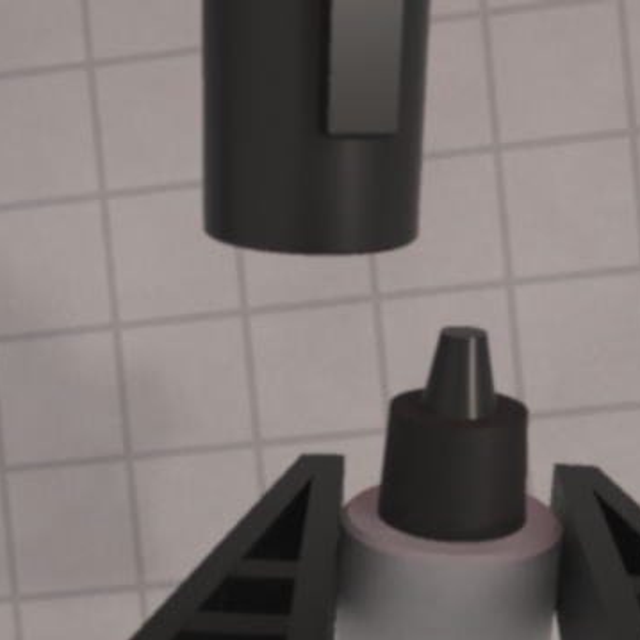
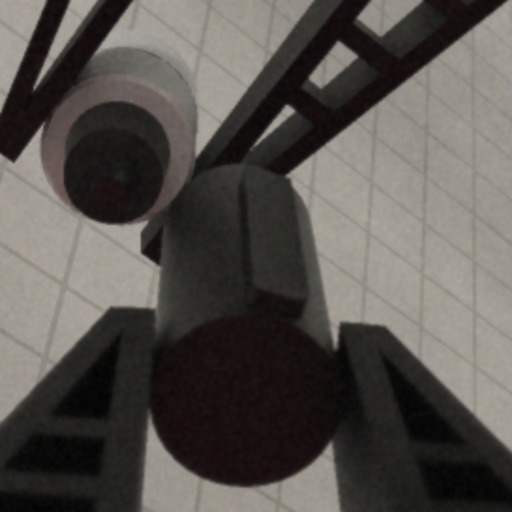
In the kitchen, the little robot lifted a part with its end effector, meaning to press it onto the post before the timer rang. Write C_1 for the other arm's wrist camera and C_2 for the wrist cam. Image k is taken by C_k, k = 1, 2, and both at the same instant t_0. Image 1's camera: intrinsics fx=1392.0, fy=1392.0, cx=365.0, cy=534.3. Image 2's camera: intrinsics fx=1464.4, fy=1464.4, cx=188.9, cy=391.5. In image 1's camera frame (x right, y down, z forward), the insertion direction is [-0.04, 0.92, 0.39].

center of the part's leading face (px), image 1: (310, 234)
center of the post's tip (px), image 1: (463, 331)
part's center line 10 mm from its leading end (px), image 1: (314, 101)
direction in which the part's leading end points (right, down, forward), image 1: [-0.04, 0.92, 0.39]
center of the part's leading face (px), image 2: (237, 235)
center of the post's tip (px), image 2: (109, 194)
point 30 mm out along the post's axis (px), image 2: (91, 290)
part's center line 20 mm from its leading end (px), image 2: (241, 303)
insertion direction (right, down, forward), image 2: [0.01, -0.44, 0.90]
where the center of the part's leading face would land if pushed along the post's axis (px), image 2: (236, 208)
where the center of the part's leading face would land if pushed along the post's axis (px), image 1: (308, 348)
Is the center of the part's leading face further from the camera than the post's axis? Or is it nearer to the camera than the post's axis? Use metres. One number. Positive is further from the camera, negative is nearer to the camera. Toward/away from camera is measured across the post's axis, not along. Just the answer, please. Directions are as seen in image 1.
-0.0078
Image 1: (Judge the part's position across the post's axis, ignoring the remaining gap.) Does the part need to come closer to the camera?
No.
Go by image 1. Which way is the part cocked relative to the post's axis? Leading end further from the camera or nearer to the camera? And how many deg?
0.0°
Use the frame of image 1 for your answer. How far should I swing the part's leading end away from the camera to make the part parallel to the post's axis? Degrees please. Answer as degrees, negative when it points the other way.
0.0
